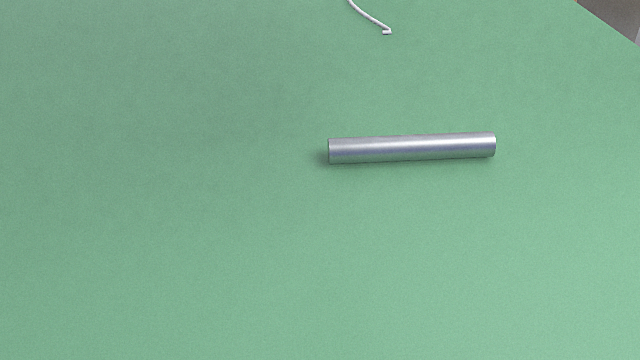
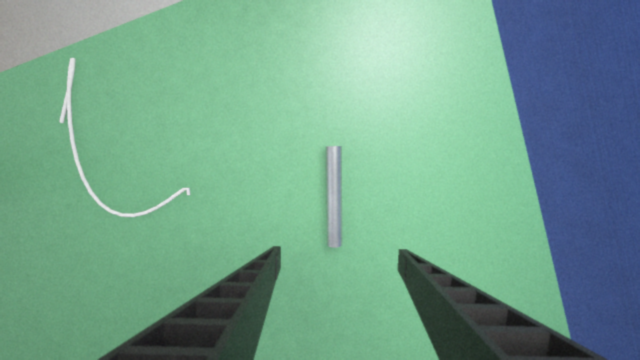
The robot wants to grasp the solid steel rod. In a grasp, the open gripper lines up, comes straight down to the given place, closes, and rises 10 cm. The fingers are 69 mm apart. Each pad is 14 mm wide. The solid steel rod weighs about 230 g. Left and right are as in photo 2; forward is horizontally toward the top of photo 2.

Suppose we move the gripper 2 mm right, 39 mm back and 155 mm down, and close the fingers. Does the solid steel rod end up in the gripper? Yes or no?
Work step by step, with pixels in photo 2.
Open fingertips: [304, 232] and [363, 233]
Their height above the table: 6 mm
Way in: clear.
The fingers overlap it by 12 mm from their tips.
Width at the pads: 18 mm
Once gripped, the pads press on it head-on.
Weight: about 230 g
Center of mass: [334, 196], 44 mm horizontally from the middle of where it's gripped
The pads can hold that.
Answer: Yes
